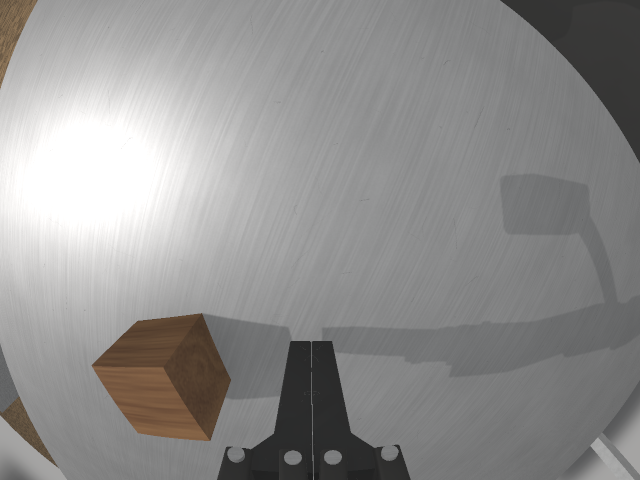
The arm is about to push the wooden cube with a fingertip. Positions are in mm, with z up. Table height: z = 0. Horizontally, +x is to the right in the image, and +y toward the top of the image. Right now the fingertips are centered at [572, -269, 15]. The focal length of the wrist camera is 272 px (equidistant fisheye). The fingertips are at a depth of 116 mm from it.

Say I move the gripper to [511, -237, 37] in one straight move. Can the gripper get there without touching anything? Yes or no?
Yes

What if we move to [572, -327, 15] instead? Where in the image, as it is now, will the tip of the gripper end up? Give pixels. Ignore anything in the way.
[313, 428]
